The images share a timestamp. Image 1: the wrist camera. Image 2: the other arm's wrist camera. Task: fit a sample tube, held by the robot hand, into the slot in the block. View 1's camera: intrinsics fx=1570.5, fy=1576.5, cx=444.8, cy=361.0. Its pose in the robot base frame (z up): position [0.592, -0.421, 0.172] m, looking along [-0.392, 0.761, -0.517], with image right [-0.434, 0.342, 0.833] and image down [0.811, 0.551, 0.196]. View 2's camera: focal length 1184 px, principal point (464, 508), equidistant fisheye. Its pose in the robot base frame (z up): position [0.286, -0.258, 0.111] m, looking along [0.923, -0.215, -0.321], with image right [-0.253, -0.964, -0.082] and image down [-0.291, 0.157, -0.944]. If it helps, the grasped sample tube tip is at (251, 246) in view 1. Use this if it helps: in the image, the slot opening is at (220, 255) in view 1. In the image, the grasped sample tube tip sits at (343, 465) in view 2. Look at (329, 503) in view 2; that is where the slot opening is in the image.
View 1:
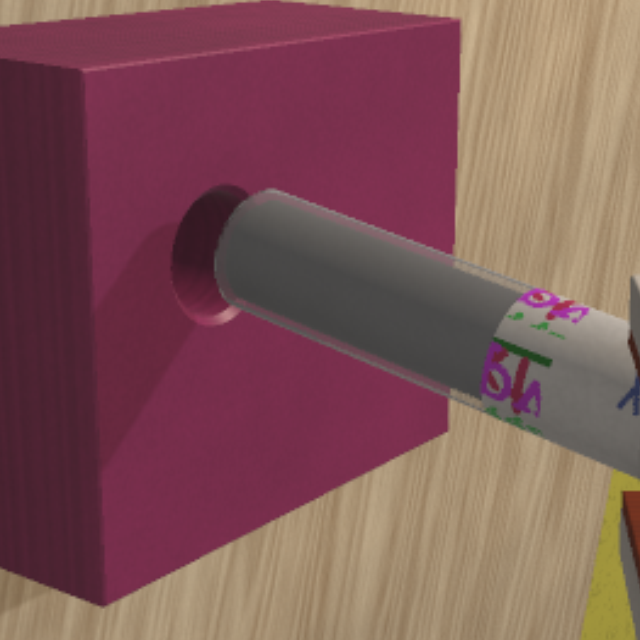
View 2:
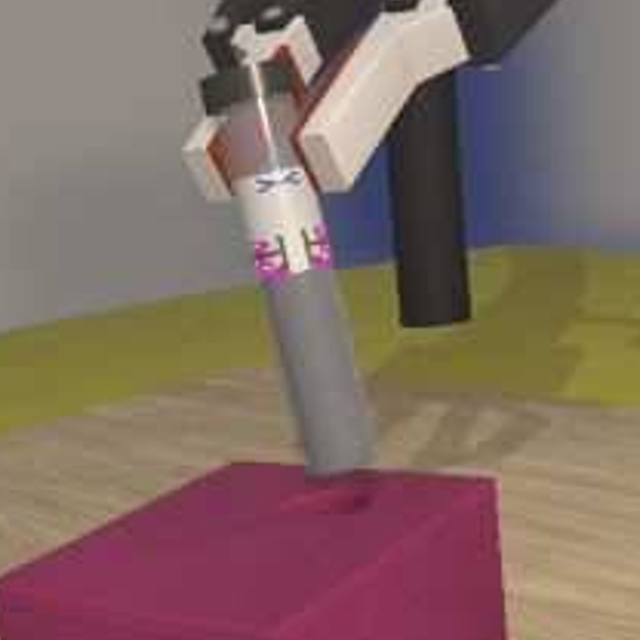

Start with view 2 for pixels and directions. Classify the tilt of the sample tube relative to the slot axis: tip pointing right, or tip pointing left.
right
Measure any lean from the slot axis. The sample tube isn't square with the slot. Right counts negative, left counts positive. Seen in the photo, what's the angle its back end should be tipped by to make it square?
-8°
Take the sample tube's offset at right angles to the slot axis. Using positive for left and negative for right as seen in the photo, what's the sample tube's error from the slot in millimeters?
-3.8 mm
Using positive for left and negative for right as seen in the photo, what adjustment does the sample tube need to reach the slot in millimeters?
+3.8 mm
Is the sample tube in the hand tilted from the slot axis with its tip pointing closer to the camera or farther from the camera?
closer
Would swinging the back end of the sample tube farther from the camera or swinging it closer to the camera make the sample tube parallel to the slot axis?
closer
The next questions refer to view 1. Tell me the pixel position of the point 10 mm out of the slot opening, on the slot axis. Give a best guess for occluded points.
(279, 268)
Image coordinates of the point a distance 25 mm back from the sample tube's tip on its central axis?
(412, 311)
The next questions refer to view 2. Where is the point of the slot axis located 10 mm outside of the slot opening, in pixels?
(323, 455)
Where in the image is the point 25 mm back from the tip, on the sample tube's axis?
(312, 345)
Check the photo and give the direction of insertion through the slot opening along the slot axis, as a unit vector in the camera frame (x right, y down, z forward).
[0.08, 0.94, 0.32]
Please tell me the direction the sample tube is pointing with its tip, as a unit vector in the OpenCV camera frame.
[0.22, 0.94, 0.25]
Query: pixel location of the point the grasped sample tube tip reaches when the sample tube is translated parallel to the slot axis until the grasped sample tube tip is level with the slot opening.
(347, 500)
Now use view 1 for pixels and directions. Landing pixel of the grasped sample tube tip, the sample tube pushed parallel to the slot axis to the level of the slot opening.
(207, 237)
